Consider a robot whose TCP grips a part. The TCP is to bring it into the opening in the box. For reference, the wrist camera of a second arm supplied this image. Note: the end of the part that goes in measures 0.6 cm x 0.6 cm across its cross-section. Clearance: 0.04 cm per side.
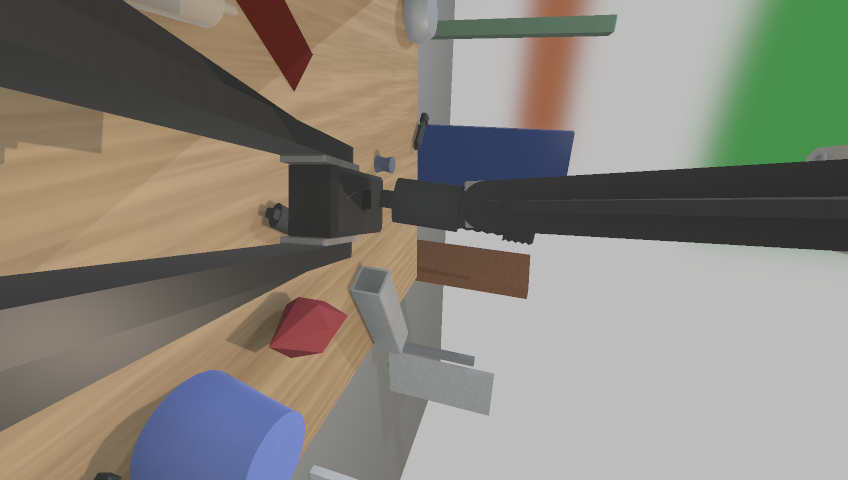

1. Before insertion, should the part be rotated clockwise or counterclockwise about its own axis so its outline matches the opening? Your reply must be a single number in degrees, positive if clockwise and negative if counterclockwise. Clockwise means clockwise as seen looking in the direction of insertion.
1

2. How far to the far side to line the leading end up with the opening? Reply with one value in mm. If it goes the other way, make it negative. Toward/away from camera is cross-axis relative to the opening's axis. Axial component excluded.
-2.6

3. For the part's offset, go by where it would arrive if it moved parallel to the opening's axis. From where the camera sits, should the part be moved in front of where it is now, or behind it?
in front

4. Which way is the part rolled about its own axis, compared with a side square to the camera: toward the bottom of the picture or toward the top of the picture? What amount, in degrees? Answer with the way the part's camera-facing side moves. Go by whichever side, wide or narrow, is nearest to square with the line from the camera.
Down, 1°

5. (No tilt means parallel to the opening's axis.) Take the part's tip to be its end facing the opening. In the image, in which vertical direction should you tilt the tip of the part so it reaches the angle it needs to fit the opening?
Down

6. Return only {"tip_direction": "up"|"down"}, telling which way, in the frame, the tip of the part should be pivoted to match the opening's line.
{"tip_direction": "down"}

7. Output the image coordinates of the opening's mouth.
[366, 198]

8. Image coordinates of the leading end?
[382, 198]

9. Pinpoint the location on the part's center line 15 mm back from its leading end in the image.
[424, 204]

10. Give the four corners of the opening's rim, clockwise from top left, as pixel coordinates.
[362, 188], [371, 189], [370, 208], [362, 208]

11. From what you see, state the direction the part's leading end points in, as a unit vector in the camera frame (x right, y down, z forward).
[-0.96, -0.16, 0.23]

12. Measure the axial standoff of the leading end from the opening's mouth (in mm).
4.8 mm

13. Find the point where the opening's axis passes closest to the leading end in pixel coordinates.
[379, 199]
